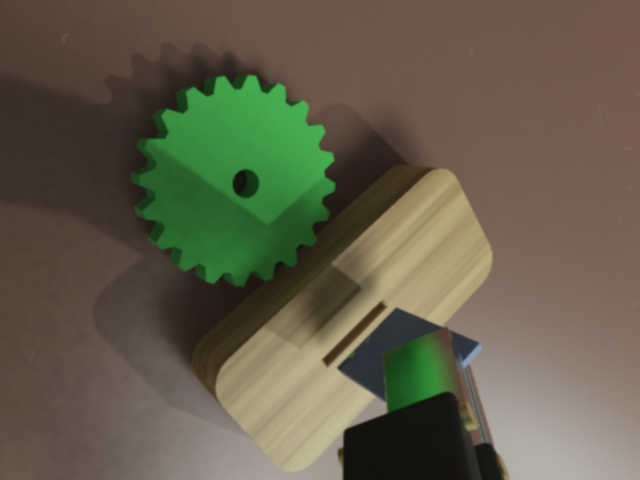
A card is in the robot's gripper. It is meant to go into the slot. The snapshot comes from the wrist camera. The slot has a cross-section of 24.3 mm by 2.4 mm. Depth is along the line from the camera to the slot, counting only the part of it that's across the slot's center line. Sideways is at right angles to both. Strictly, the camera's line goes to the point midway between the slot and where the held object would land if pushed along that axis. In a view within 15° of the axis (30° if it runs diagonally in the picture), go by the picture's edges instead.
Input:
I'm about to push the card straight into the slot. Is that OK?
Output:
Yes. It's lined up and straight, so guide it straight in.

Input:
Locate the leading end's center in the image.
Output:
(368, 339)

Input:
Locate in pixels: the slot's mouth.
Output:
(355, 332)

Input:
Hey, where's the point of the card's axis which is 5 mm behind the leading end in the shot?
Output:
(379, 344)

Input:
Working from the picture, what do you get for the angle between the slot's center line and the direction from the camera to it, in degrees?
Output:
39

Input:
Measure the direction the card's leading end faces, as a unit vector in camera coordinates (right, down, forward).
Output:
[-0.51, -0.17, 0.84]

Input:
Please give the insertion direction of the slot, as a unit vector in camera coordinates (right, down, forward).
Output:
[-0.51, -0.17, 0.84]

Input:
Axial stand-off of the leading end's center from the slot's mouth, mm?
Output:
6.2 mm

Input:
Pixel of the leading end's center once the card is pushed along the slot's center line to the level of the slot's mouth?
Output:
(355, 332)
